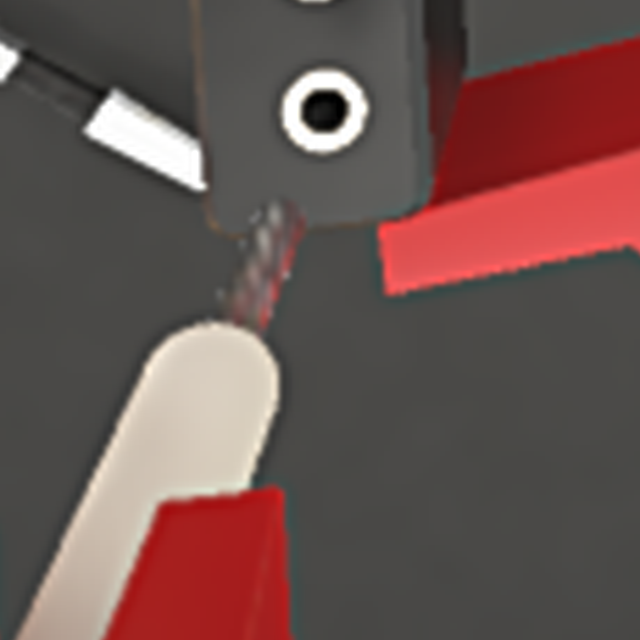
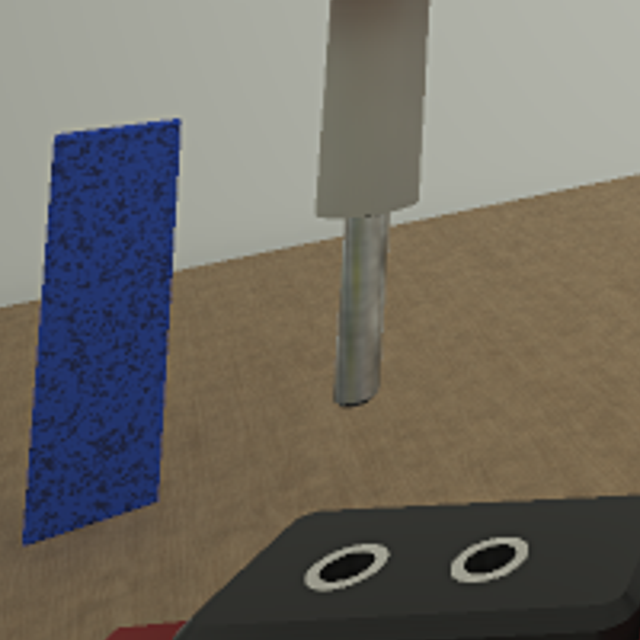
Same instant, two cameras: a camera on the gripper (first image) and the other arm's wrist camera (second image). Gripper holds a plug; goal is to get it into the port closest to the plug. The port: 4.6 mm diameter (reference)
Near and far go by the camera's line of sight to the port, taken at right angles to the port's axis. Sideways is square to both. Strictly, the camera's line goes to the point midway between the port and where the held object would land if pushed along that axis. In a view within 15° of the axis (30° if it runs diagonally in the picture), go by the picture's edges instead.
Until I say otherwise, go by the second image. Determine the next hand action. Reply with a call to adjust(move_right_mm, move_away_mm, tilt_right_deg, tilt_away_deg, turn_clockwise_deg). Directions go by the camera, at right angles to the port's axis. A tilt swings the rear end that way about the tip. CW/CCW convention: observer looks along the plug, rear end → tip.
adjust(0.1, 0.1, 0, 0, 0)
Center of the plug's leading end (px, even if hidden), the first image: [281, 218]
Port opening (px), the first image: [324, 110]
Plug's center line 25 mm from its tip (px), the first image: [175, 473]
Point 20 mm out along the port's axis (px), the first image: [260, 264]
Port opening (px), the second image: [347, 566]
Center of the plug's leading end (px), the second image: [356, 401]
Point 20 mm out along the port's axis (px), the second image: [361, 339]
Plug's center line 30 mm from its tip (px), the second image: [376, 84]
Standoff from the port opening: 14.5 mm
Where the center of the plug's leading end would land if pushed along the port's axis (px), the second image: [345, 567]
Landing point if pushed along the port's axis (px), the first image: [325, 111]
